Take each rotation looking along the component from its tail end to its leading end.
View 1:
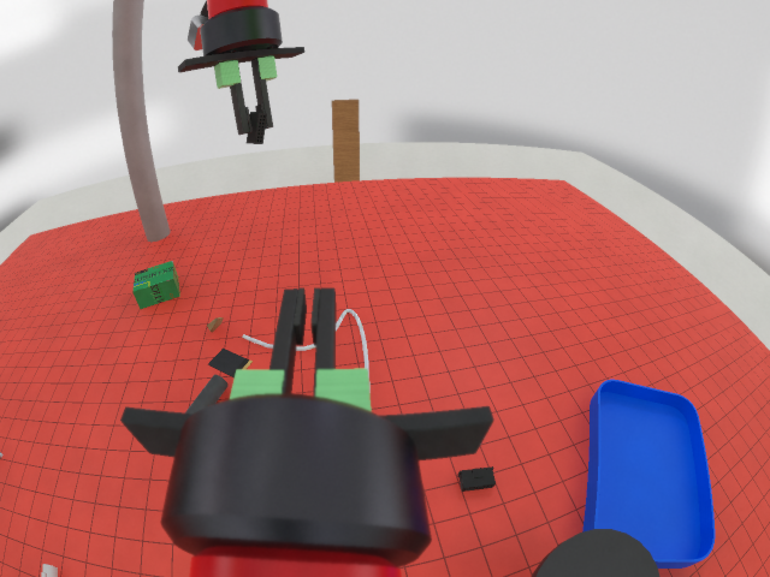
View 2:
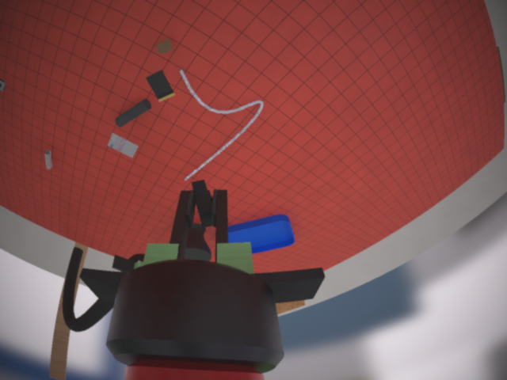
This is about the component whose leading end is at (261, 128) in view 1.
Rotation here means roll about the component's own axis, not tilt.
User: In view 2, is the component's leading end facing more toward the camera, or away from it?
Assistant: Away
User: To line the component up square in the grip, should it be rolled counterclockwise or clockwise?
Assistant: Clockwise
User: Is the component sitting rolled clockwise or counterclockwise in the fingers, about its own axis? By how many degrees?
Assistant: Counterclockwise, 16°
